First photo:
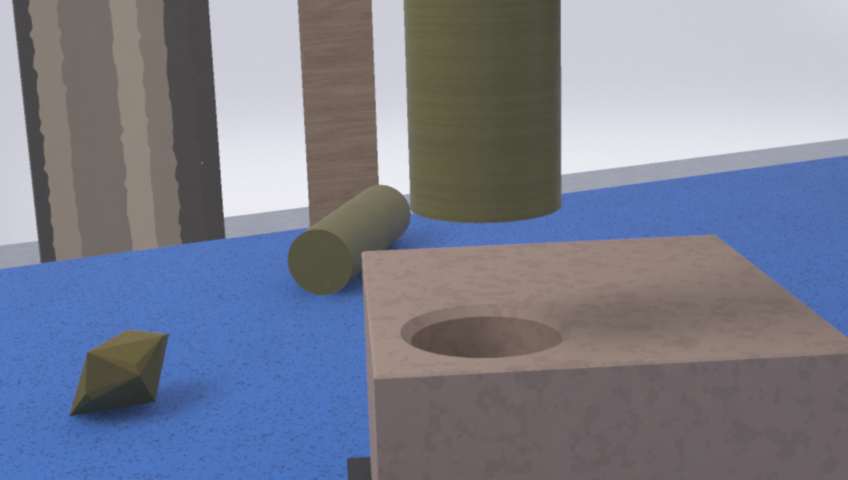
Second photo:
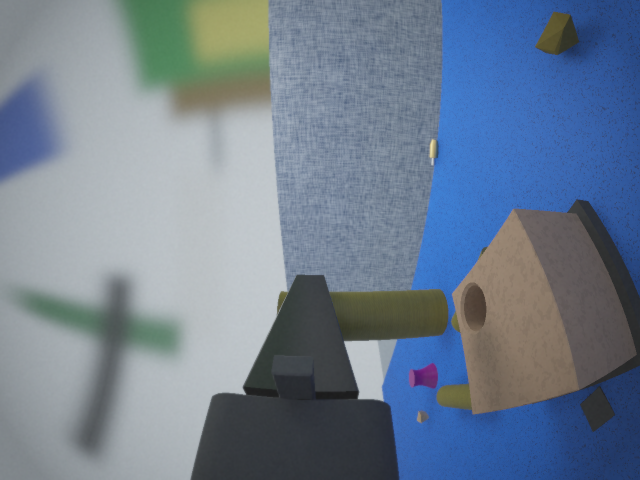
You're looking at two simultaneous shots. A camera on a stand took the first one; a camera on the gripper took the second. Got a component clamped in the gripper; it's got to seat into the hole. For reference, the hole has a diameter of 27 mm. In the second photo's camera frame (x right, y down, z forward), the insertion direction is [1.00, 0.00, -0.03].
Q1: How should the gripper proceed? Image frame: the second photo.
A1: It's lined up and straight, so push it straight in.
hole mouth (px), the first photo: [485, 329]
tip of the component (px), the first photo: [485, 206]
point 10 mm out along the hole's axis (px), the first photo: [484, 275]
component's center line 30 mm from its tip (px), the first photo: [482, 31]
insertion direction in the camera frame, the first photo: [0.03, 0.97, 0.24]
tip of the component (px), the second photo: [438, 312]
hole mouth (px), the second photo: [472, 308]
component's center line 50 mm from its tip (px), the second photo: [349, 316]
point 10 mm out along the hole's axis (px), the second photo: [457, 310]
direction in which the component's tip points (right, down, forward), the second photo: [1.00, 0.00, -0.03]
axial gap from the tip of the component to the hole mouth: 2.25 cm
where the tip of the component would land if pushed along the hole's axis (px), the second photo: [472, 309]
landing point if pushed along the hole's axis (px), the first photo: [487, 329]
